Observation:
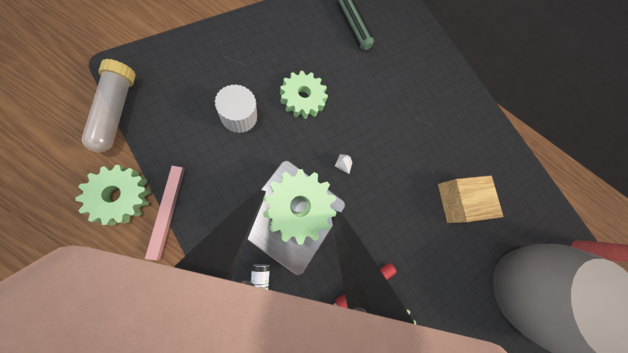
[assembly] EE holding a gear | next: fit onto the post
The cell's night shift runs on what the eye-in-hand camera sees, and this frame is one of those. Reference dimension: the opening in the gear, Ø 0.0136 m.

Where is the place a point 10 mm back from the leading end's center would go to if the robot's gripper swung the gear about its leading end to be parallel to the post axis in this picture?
[300, 204]

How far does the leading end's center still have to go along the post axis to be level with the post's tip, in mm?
Can't tell exactly from nearly end-on: roughly 0 to 11 mm. A side view would settle it.

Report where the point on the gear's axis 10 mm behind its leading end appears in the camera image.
[300, 206]

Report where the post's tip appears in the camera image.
[298, 202]

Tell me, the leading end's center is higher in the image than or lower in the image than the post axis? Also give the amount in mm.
3.3 mm lower

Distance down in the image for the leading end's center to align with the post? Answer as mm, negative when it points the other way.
-3.3

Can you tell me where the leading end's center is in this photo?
[298, 206]

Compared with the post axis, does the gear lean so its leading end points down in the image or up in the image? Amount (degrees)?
6 degrees up

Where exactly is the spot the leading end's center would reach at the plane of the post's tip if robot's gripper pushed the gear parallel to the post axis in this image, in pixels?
[297, 207]

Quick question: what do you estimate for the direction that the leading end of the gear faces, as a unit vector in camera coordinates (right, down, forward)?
[-0.15, 0.12, 0.98]

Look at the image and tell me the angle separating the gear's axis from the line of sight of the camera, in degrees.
7

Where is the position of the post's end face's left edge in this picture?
[289, 202]

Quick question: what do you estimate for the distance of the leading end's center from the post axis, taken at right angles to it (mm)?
3.5
